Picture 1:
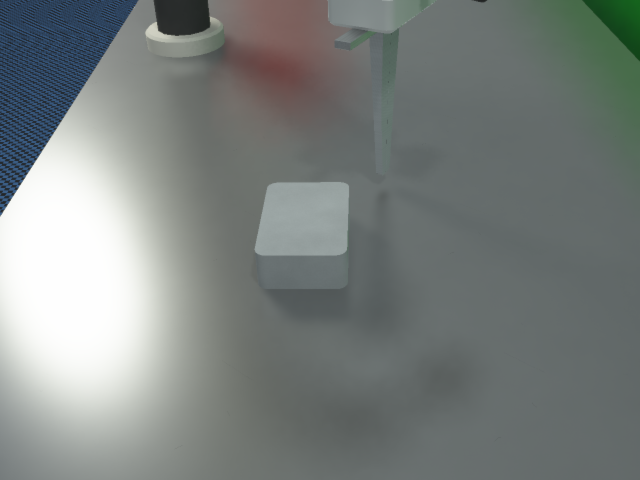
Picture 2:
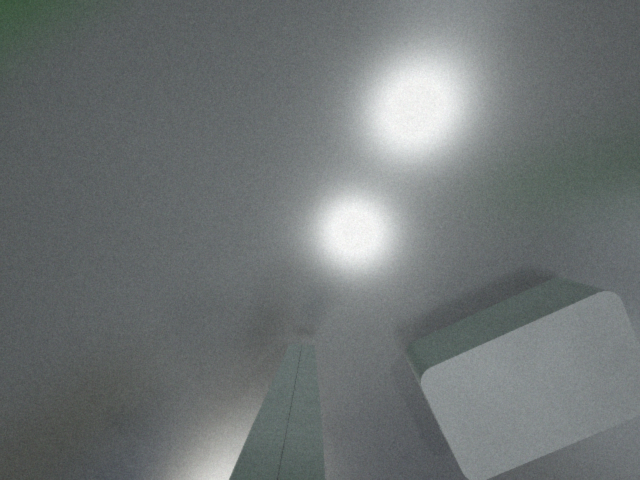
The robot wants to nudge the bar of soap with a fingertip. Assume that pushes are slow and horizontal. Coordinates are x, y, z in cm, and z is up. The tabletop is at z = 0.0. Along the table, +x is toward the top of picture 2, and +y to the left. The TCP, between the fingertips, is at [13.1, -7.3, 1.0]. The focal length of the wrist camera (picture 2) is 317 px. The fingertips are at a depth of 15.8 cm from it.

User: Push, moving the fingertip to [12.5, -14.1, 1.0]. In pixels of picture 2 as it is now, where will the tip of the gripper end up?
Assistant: [438, 361]

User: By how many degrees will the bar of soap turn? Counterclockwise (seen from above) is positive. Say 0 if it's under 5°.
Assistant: 0

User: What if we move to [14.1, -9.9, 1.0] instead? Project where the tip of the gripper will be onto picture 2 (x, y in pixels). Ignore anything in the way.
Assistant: [354, 330]

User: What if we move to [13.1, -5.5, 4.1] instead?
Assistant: [250, 382]
